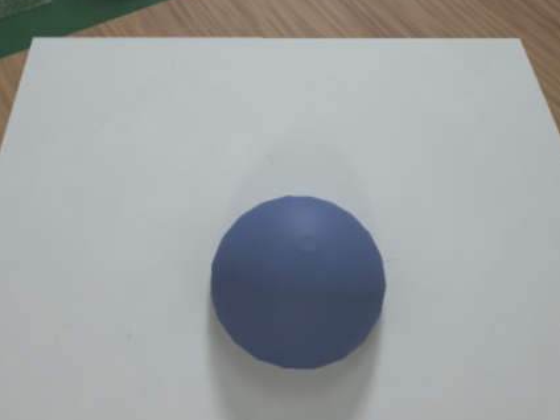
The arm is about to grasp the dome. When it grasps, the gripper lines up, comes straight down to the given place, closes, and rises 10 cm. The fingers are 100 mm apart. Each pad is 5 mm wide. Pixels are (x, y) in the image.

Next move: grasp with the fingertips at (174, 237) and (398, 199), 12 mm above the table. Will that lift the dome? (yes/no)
no
